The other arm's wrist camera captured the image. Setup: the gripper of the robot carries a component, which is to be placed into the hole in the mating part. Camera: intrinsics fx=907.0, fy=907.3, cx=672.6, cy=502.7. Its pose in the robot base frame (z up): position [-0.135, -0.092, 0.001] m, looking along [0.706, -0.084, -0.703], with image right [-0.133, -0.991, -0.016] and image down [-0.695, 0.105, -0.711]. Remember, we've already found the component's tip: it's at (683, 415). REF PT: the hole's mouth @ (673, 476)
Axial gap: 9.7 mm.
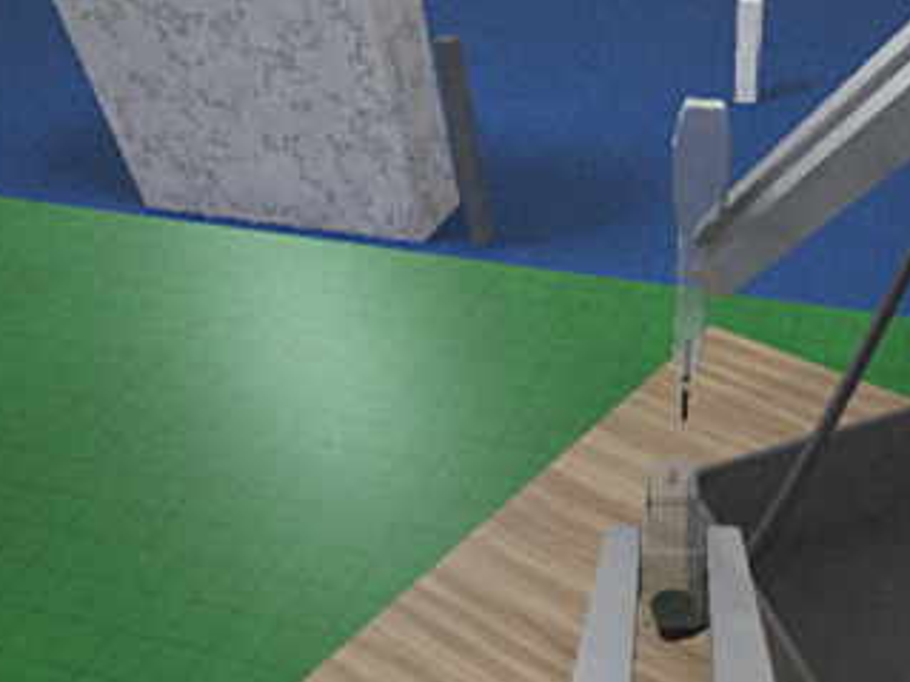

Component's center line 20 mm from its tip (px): (693, 271)
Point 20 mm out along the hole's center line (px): (673, 347)
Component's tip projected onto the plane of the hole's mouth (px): (683, 474)
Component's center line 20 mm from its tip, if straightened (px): (685, 273)
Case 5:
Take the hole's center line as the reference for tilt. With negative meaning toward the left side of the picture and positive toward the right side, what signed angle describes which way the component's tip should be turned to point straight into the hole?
+3°
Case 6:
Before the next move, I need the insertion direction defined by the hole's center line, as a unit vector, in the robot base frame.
[-0.15, 0.04, -0.99]
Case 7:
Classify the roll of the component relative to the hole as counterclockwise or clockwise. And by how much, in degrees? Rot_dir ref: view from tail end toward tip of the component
Can't tell exactly from this view: probably between 40 degrees clockwise and 8 degrees counterclockwise. I'd look again from closer, or from another side.
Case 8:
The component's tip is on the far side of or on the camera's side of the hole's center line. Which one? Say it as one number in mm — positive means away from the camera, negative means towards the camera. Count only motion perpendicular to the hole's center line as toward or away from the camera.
1
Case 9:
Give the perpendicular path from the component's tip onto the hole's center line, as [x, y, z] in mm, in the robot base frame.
[-0.3, 1.5, 0.1]
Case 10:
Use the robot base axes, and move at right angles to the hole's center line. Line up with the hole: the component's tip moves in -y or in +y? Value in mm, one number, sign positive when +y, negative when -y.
2
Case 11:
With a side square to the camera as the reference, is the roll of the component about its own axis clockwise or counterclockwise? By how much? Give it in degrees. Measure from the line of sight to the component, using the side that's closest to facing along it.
Can't tell exactly from this view: probably between 18 degrees clockwise and 30 degrees counterclockwise. I'd look again from closer, or from another side.
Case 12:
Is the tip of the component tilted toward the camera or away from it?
toward
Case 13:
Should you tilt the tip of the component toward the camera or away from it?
away
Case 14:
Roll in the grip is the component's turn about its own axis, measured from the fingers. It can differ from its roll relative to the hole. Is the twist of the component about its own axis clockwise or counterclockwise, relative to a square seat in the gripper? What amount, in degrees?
Hard to tell from this view: somewhere between 11 degrees clockwise and 37 degrees counterclockwise. I'd look again from closer, or from another side.
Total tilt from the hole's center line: 4 degrees
